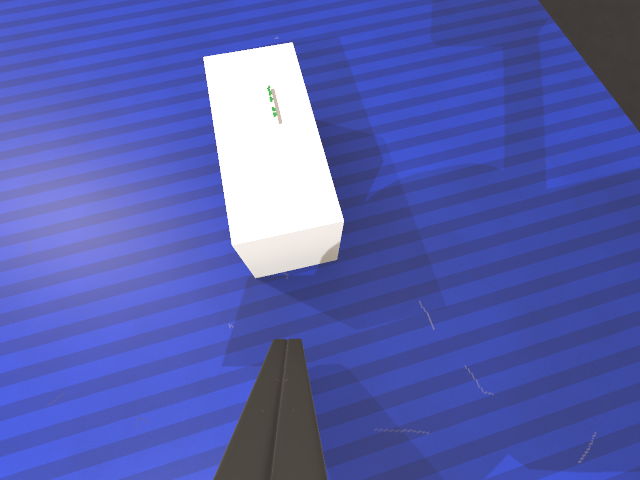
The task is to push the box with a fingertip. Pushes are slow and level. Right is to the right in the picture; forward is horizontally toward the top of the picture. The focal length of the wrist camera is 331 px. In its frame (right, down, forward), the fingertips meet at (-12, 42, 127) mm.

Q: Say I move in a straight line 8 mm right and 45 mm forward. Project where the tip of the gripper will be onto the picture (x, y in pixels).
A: (311, 240)

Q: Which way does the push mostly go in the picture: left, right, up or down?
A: up

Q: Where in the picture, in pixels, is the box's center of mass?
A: (273, 163)

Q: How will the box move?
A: It slides, and turns counterclockwise by about 5° (seen from above).
